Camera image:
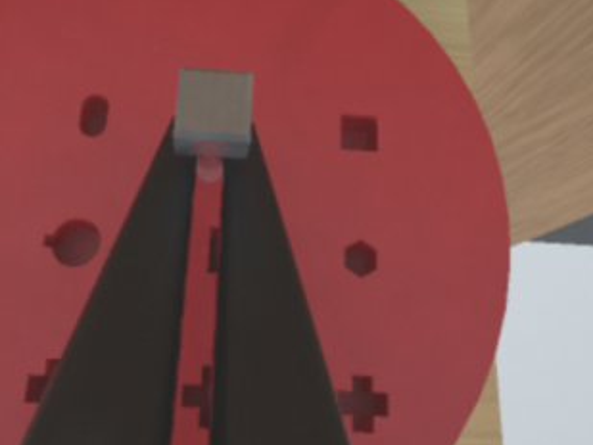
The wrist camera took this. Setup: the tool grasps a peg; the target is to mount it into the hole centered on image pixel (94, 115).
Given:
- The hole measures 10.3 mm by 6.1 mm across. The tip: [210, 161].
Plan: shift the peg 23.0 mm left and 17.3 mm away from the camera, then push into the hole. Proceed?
Yes. It's already straight, so go ahead.
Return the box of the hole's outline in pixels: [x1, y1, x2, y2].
[79, 94, 108, 136]
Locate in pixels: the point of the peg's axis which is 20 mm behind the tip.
[212, 132]
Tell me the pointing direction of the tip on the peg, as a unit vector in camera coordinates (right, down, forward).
[-0.08, 0.41, 0.91]
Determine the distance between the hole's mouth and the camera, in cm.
17.4 cm
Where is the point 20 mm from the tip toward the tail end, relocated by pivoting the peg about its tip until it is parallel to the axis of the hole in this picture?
[212, 132]
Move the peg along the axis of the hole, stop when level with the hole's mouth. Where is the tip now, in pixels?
[209, 169]
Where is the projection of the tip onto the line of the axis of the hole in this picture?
[90, 105]
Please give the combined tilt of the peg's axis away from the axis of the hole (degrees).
0
